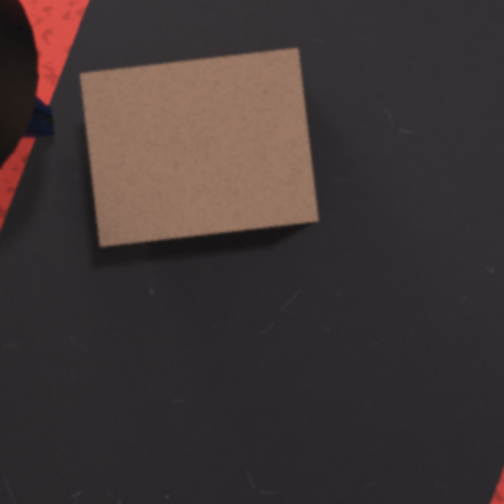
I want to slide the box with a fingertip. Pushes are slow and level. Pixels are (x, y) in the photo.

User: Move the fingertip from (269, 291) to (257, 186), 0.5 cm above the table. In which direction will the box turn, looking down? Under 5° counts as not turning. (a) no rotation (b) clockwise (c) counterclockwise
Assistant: c
